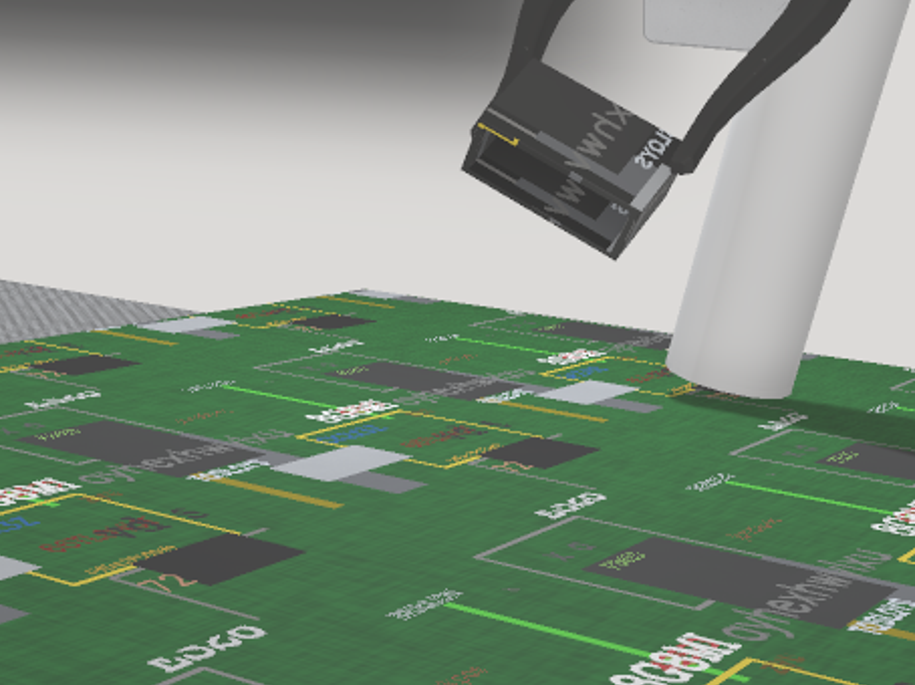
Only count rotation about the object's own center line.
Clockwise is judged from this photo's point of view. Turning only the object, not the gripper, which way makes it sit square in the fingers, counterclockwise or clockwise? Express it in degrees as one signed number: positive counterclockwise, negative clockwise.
26
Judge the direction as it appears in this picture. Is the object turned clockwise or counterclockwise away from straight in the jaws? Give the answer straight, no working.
clockwise
